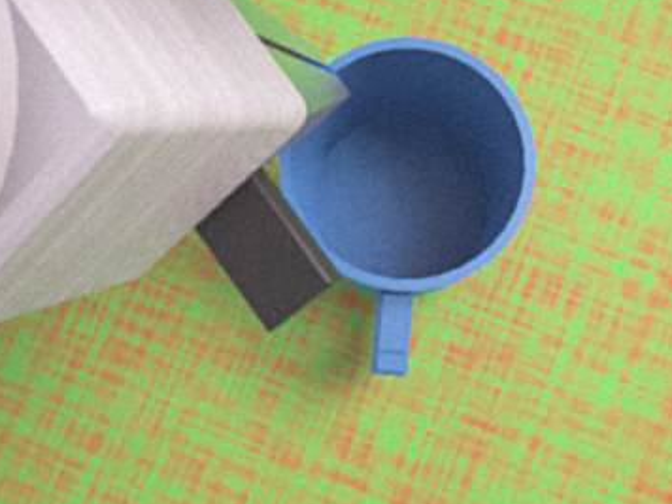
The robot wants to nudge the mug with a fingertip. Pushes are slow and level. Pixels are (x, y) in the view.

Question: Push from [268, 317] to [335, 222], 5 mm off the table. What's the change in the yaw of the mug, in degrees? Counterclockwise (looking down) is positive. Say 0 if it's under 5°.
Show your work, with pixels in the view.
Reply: In the view, it goes mostly up.
The center of mass is at [401, 204]. Projected to the push's height, it's at [400, 215].
The push's line passes left of the center of mass.
Pushing up, left of the center of mass, turns it clockwise.
Answer: -10
